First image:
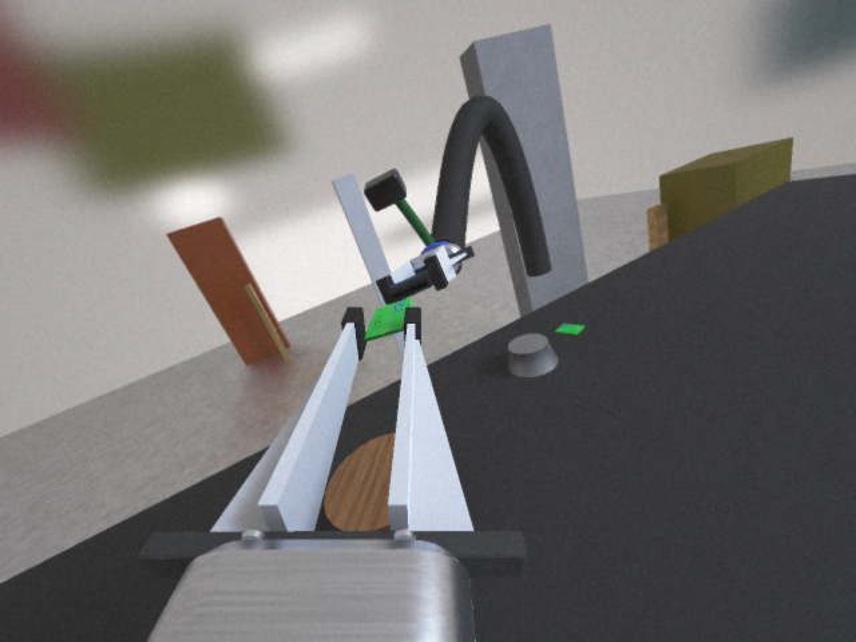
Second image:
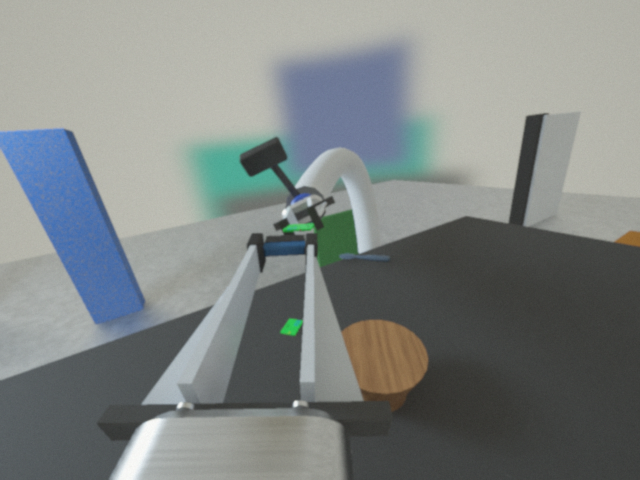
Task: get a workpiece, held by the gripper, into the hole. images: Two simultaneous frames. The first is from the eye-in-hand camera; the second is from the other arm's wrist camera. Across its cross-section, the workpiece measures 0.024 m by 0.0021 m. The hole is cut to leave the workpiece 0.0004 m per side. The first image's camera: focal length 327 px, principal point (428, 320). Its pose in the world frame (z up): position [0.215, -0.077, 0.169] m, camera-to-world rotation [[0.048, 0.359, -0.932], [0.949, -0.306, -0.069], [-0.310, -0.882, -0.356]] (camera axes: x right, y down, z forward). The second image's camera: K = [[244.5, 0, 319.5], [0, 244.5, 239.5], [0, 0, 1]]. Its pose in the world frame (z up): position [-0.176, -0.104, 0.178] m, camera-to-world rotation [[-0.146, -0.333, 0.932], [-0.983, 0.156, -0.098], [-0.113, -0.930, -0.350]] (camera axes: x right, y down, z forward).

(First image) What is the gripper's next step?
Tilt the workpiece's rear end 2 degrees to the right and 14 degrees nearer to the camera, pivoting on its leading end. Shift the workpiece 7.1 mm to the right and 5.5 mm nearer to the camera. Then slide it straight in.
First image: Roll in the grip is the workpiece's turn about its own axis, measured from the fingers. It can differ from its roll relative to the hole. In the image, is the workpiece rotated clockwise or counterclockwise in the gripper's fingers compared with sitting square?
counterclockwise
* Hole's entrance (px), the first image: (409, 290)
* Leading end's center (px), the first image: (394, 304)
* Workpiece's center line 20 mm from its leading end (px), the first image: (387, 322)
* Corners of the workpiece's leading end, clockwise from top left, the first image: (376, 308), (411, 297), (413, 300), (377, 311)
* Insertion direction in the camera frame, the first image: [0.00, -0.35, 0.94]
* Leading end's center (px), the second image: (296, 230)
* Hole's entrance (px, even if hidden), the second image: (285, 239)
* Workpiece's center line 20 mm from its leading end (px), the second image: (300, 226)
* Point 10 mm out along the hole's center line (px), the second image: (286, 234)
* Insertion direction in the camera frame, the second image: [0.10, 0.36, -0.93]
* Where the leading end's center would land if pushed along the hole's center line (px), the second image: (297, 238)
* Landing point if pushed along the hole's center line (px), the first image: (397, 295)
